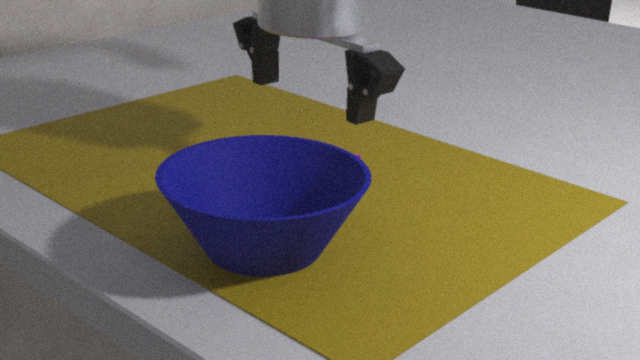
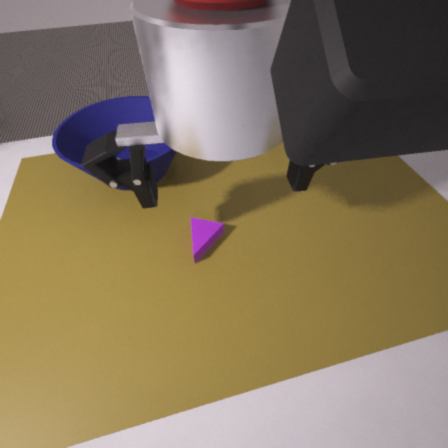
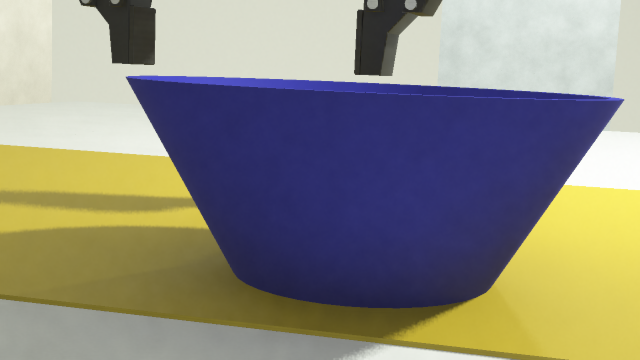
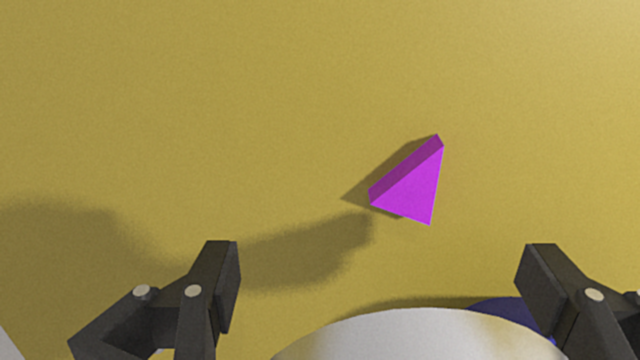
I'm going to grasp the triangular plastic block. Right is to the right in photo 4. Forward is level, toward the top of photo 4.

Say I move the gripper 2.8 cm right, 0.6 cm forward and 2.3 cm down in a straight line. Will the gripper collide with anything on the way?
No
